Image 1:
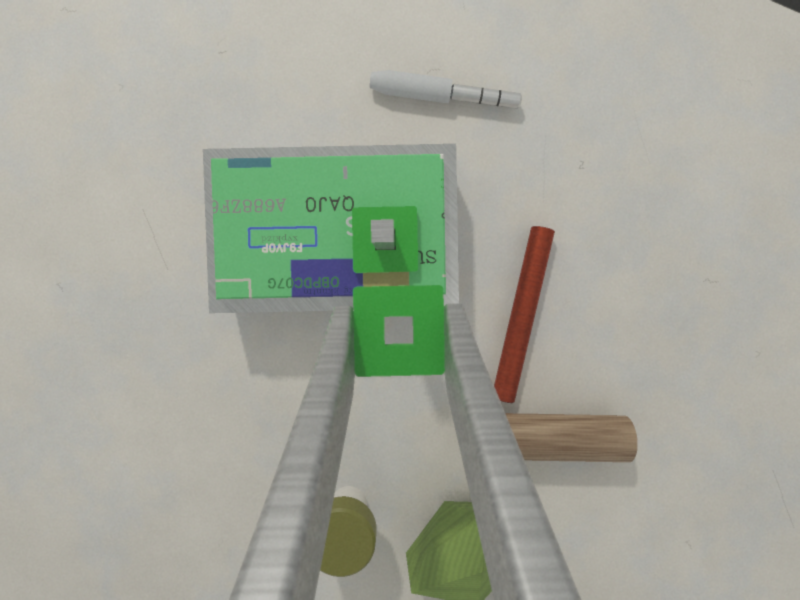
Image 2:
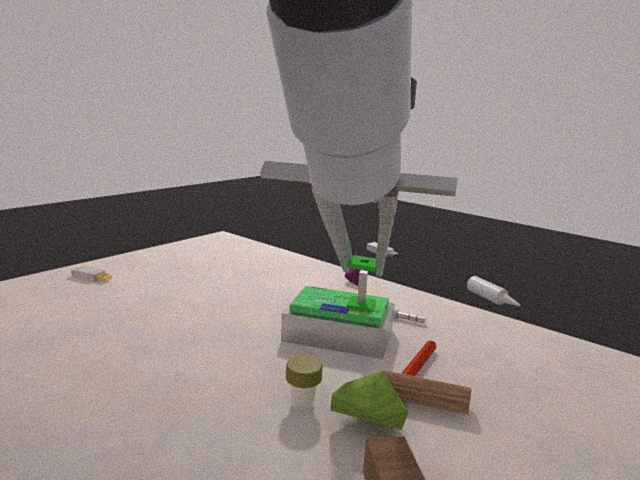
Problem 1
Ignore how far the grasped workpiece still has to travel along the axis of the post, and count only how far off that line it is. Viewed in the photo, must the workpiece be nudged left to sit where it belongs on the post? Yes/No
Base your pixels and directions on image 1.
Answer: Yes

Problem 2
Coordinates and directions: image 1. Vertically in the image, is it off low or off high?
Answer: Low
